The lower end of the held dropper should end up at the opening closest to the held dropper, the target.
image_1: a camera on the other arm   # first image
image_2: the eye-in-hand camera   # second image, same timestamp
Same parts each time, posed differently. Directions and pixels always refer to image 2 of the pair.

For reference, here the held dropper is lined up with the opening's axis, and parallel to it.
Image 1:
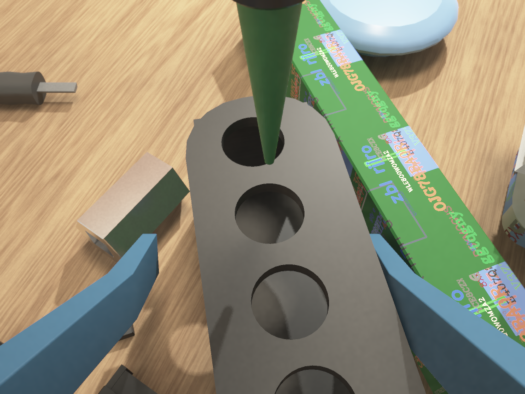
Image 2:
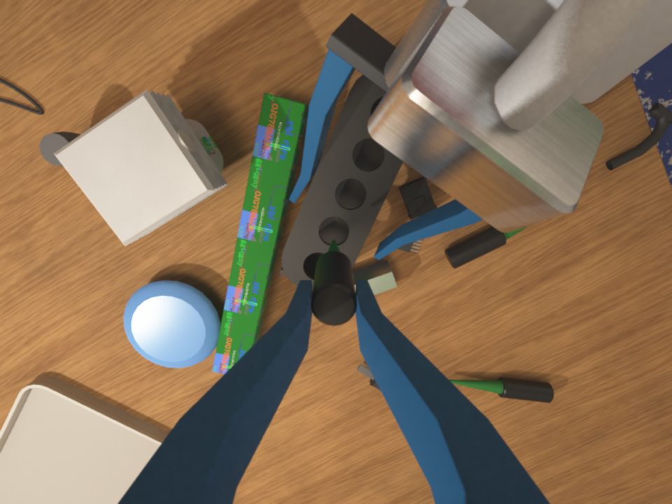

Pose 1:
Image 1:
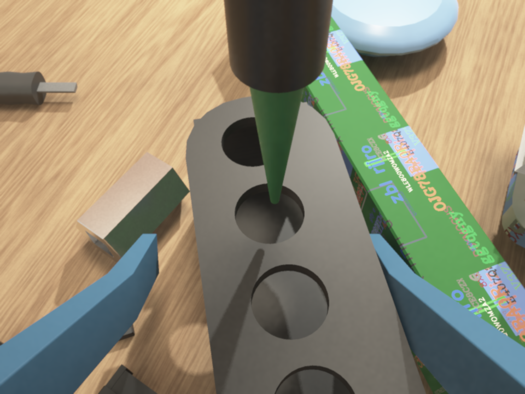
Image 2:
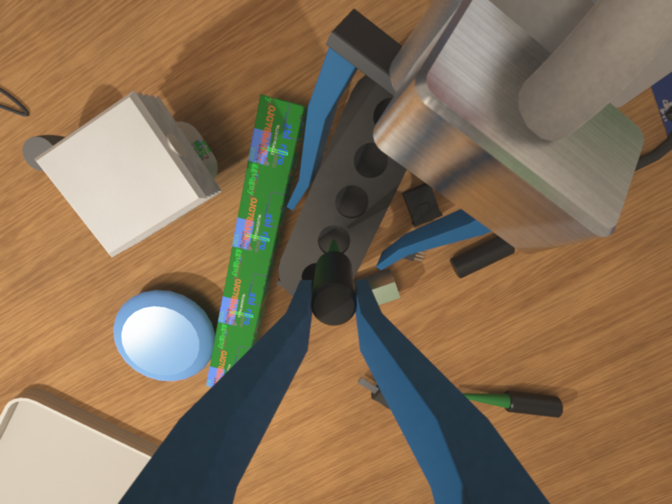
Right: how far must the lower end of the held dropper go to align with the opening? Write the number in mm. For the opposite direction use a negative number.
0

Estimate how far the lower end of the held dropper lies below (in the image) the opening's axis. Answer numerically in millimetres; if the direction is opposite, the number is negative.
-2

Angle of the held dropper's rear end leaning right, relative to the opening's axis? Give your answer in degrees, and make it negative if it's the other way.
0.0

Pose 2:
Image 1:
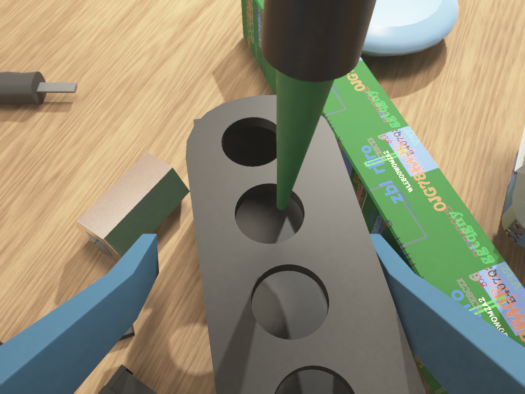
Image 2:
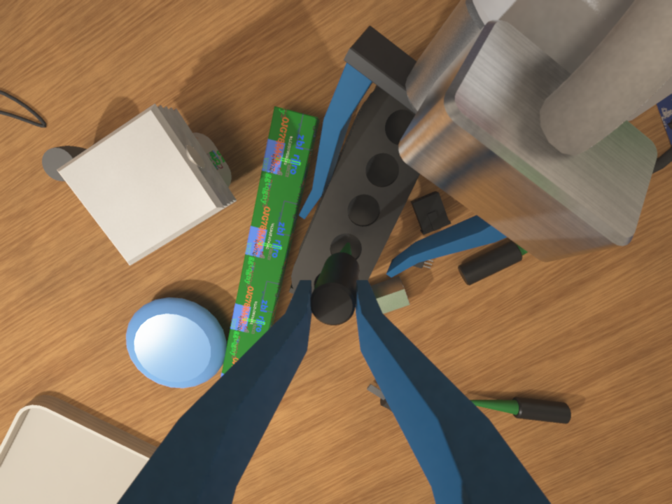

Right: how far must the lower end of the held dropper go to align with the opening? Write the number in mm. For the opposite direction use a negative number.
-1

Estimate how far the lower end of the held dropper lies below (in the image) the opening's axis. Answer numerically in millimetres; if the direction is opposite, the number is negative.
-6

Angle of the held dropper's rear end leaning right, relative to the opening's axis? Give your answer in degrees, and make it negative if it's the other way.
-5.7

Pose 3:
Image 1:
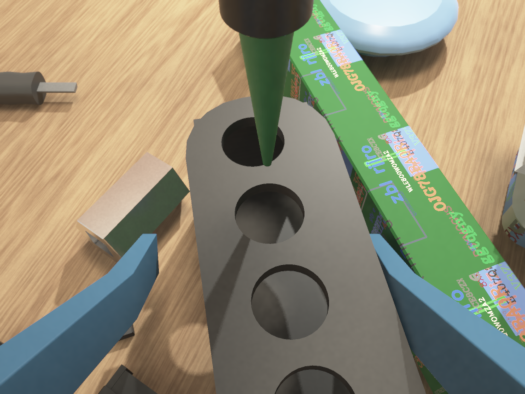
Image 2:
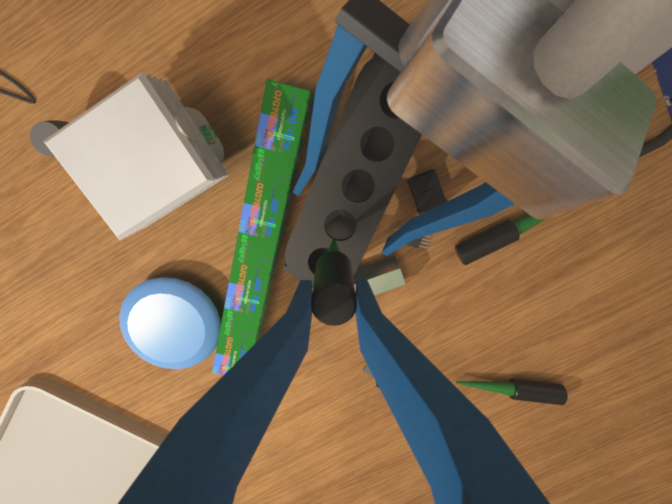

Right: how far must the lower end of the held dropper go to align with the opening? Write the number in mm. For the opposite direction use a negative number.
4

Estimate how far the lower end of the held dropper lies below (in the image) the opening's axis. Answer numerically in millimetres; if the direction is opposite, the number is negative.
6

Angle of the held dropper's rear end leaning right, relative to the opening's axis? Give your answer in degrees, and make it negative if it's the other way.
0.0

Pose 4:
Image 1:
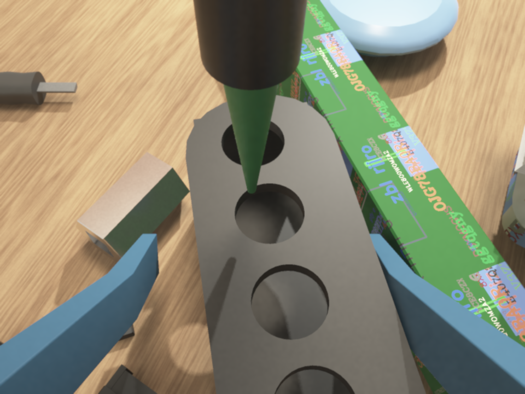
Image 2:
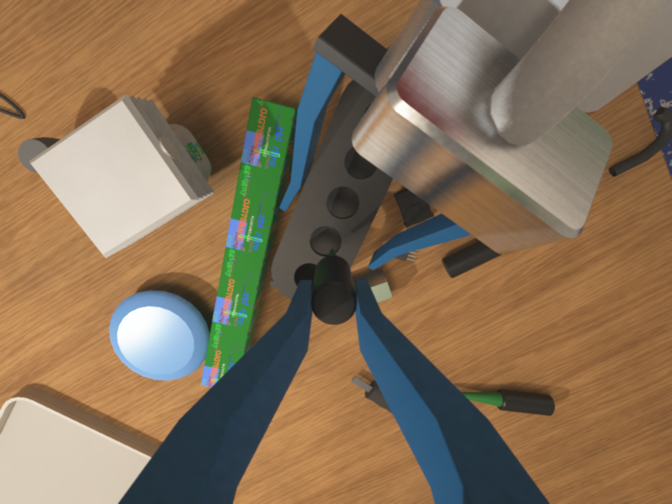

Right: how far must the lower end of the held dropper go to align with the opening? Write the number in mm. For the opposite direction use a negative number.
-4

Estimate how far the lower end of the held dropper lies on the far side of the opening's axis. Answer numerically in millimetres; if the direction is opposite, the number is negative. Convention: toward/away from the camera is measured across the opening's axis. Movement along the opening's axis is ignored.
2

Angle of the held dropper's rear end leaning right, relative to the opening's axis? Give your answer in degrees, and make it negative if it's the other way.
0.5
